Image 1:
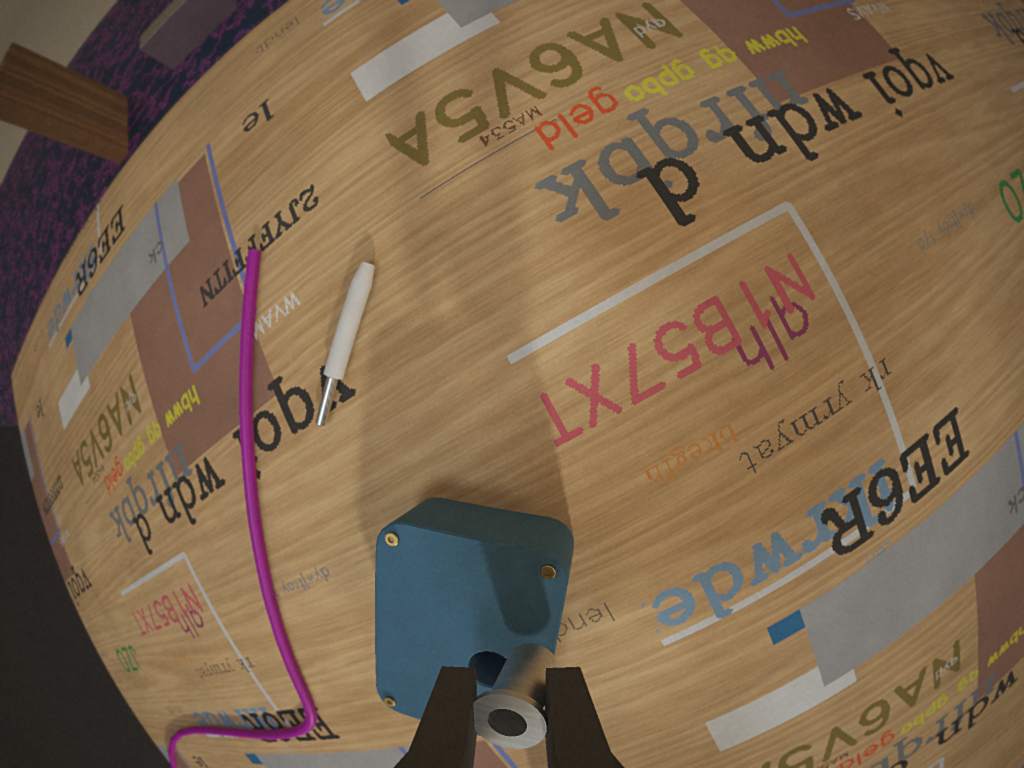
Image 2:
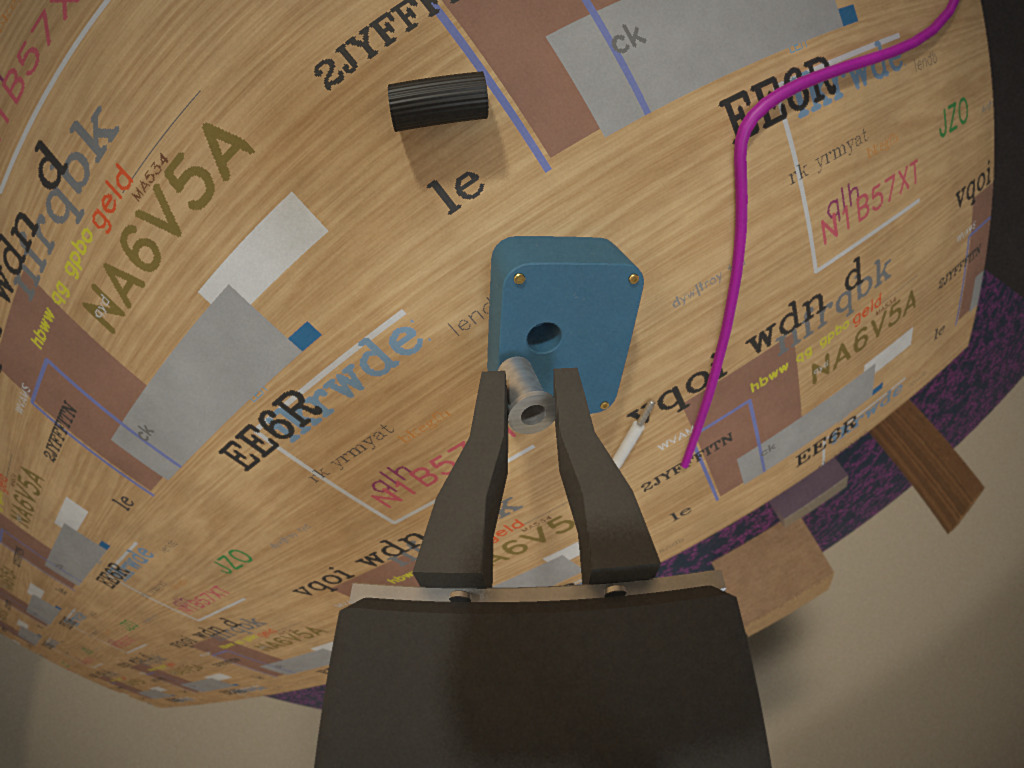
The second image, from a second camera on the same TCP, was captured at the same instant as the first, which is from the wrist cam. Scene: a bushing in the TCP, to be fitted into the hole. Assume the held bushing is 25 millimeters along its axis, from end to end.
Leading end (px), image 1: (532, 662)
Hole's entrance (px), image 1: (490, 670)
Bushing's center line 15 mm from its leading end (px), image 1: (518, 696)
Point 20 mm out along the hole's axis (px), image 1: (471, 713)
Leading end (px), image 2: (514, 370)
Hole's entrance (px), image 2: (544, 338)
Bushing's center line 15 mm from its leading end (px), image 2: (525, 396)
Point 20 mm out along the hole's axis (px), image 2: (558, 370)
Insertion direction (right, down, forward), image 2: [-0.19, -0.62, 0.76]
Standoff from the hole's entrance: 6 mm
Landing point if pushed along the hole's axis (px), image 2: (512, 362)
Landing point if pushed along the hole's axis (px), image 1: (535, 651)

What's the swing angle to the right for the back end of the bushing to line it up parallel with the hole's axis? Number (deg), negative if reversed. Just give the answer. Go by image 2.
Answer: -3.6

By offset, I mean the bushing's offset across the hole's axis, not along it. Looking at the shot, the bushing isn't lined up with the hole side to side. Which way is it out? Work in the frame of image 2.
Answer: Left

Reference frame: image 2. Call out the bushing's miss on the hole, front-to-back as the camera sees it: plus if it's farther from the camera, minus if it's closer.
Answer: +5 mm

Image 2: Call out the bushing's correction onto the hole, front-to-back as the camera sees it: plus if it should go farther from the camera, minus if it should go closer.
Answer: -5 mm

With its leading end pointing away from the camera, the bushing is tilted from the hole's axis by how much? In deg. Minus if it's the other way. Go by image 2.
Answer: -1.2

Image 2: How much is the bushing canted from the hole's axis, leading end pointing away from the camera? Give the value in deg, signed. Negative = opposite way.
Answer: -1.2

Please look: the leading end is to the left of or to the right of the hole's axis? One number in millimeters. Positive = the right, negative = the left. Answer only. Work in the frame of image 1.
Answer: 10

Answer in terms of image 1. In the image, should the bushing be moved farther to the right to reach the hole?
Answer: No
